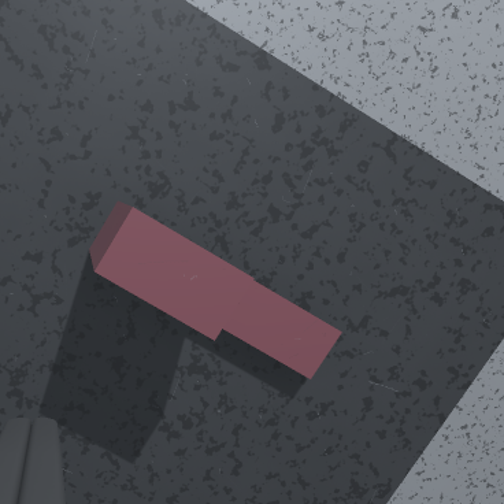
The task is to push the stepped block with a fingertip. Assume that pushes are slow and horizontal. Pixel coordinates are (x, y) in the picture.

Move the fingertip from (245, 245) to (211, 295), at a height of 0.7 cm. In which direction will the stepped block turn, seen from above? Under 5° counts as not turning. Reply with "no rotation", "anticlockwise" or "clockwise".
clockwise
